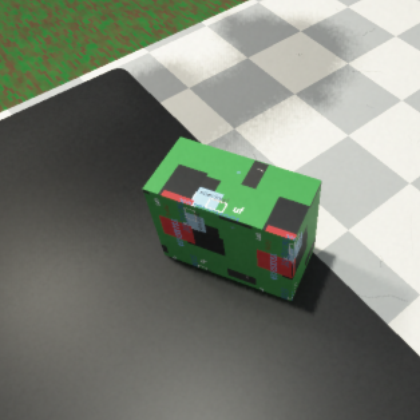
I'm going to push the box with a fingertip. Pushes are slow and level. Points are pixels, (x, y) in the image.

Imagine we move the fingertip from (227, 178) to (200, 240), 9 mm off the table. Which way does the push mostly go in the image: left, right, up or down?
down

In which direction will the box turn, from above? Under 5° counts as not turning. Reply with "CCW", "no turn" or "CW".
CCW
